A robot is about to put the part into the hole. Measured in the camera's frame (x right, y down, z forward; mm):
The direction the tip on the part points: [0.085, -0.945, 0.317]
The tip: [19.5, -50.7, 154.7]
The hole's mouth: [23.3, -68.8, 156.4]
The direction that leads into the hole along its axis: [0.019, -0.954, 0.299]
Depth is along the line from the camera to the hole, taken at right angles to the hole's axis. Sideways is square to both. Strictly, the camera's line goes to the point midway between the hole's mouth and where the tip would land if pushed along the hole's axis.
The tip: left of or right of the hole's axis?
Left
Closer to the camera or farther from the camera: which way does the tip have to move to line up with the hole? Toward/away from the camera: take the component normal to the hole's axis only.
Closer
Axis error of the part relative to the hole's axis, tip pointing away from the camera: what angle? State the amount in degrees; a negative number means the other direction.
+2
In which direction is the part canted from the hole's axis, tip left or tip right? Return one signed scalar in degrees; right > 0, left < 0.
+4
